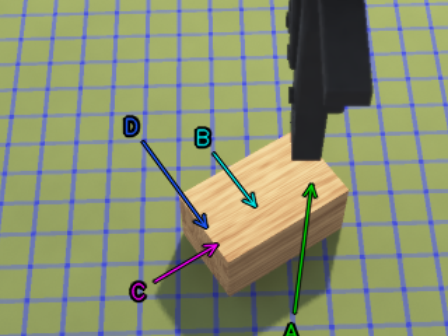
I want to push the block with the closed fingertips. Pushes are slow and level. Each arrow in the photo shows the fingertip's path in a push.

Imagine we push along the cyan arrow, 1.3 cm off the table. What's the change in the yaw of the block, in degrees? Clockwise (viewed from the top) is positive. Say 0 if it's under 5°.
0
